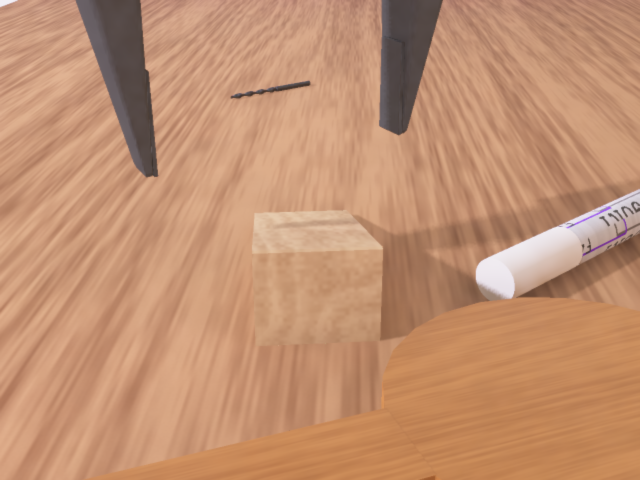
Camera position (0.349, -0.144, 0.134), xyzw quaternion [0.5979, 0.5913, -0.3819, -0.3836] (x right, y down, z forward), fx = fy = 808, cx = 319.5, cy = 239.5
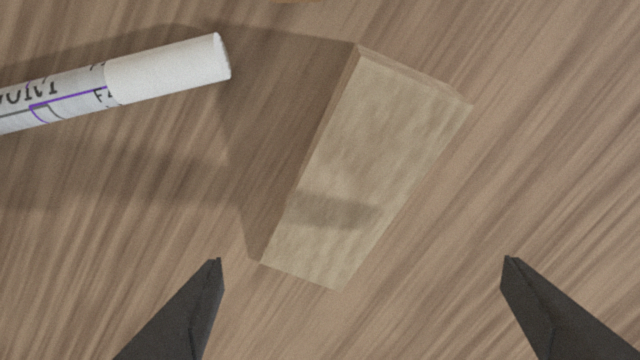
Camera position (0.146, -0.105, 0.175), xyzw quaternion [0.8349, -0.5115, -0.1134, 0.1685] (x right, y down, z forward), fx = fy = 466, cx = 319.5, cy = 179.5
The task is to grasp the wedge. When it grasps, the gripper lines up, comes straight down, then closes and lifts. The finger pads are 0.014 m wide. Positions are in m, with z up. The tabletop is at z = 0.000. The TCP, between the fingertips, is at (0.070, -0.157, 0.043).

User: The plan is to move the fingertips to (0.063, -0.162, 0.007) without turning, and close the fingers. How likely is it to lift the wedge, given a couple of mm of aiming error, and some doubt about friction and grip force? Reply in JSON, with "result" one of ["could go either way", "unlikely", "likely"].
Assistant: {"result": "could go either way"}

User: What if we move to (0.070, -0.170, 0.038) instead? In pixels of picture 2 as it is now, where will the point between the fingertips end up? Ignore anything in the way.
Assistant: (392, 279)

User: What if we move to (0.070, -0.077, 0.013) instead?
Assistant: (164, 140)

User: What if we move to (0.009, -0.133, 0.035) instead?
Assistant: (231, 352)

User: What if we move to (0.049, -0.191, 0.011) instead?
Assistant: (403, 295)

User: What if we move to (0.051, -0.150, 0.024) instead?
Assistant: (319, 274)
